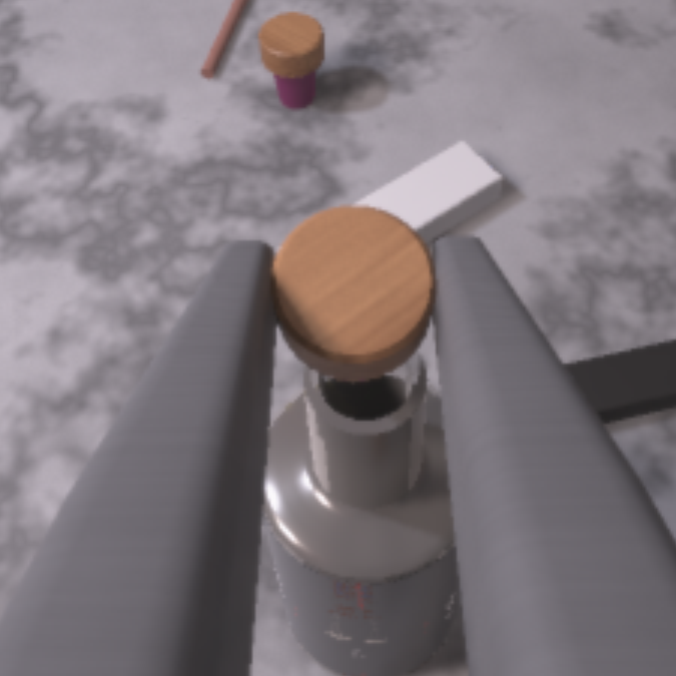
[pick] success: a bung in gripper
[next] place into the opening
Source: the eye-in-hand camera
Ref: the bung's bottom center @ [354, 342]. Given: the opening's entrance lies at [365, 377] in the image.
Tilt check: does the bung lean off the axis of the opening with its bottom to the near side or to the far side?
far side
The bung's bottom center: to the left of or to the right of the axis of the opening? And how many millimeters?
left, 1.7 mm
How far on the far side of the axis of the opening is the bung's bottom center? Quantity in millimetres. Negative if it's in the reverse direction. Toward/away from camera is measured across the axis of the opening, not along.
-0.2
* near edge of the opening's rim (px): [367, 420]
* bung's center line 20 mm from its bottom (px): [354, 308]
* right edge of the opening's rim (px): [412, 376]
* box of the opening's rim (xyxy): [318, 337, 412, 420]
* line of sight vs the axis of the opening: 29.0 degrees
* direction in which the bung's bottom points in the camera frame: [0.00, 0.39, 0.92]
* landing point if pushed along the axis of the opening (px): [356, 378]
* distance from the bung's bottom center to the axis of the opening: 1.7 mm
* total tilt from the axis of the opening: 15.5 degrees
